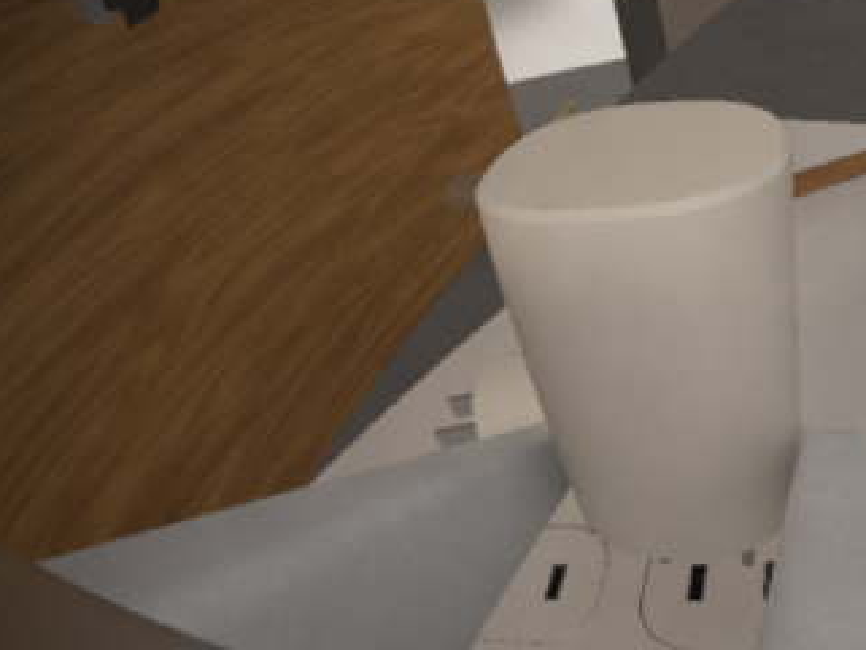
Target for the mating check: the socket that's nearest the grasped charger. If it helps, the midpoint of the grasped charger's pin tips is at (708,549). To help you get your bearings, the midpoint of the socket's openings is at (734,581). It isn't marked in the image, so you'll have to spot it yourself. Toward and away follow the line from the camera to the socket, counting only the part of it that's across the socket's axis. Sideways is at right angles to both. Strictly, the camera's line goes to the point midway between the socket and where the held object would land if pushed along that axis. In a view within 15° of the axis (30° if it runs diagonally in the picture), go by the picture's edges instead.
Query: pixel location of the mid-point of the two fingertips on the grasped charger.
(694,441)

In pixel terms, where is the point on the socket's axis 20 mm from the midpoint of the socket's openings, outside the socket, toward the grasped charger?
(704,505)

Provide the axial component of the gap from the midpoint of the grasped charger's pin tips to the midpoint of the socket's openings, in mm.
9.3 mm

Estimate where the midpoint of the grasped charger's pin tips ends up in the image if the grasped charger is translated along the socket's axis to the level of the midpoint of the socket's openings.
(722,582)

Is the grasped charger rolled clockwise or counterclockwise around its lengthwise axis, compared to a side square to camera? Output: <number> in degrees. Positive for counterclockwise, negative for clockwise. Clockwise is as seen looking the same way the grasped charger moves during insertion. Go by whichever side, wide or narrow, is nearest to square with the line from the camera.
-17

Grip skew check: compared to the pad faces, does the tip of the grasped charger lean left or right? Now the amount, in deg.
0°

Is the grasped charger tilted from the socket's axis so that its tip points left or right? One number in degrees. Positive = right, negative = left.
-6

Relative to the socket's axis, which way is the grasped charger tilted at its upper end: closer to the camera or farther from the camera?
Closer

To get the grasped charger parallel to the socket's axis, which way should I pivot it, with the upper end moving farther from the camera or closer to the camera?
Farther
